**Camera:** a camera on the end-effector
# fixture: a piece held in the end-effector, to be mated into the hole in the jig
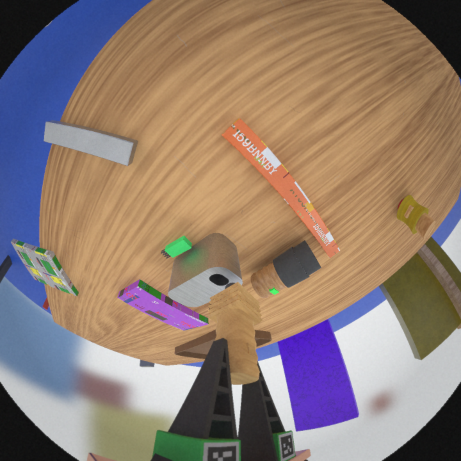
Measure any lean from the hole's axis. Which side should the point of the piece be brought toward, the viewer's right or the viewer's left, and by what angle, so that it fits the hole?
The viewer's left, 5°
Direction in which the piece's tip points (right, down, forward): [0.00, -0.39, 0.92]
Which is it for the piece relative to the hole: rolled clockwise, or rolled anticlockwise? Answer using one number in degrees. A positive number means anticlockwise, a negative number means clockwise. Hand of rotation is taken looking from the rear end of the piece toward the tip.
0
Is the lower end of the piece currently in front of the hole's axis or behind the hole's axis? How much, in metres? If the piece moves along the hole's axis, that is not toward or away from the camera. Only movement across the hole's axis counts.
Behind, 0.0034 m
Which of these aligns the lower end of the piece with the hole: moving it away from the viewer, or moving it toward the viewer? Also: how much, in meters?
Toward, 0.0034 m
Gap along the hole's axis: 0.0078 m
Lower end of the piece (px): (234, 289)
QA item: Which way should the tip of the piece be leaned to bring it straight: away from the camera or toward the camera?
The tip should be leaned 15° toward the camera.
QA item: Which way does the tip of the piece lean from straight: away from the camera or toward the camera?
The tip leans 15° away from the camera.
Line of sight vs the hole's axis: 54°
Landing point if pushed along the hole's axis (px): (233, 281)
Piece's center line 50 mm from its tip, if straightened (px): (243, 356)
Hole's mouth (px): (219, 280)
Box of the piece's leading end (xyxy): [225, 282, 243, 296]
